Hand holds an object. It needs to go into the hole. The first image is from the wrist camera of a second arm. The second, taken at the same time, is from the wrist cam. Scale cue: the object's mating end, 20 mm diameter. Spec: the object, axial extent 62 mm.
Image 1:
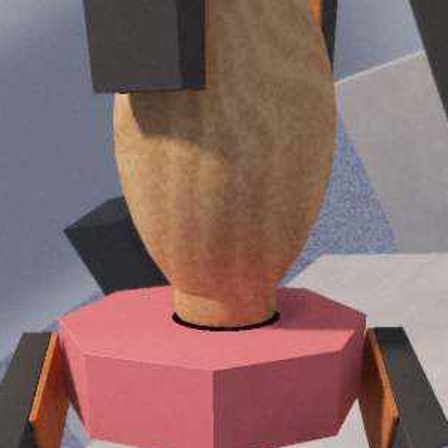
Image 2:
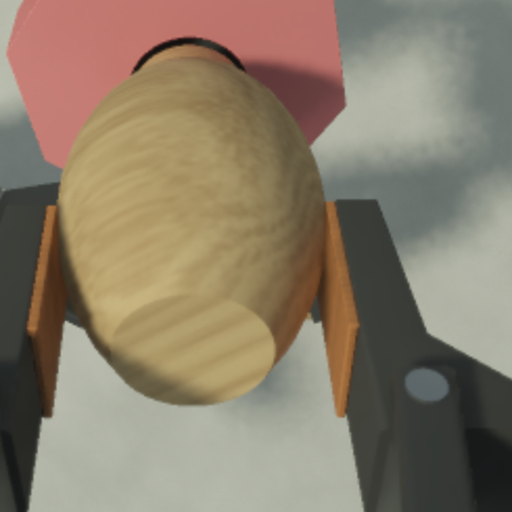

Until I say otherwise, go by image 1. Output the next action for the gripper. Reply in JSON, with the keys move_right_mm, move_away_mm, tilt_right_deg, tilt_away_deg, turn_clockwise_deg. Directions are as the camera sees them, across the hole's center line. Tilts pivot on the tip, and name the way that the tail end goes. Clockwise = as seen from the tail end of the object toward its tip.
{"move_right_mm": 0.0, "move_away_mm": 0.0, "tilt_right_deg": 0, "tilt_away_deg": 0, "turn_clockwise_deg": 0}
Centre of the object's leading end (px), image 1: (225, 312)
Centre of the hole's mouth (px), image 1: (225, 315)
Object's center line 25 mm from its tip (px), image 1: (224, 184)
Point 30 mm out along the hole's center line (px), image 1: (224, 159)
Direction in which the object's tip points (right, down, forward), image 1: [0.02, 0.95, 0.33]
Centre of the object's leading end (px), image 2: (188, 92)
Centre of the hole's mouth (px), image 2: (188, 90)
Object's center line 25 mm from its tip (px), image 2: (189, 178)
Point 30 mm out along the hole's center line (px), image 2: (190, 195)
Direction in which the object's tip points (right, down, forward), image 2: [0.03, -0.64, 0.77]
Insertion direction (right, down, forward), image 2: [0.03, -0.64, 0.77]
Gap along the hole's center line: 1 mm
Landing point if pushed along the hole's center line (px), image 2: (188, 90)
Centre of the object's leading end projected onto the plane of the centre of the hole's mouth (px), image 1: (225, 315)
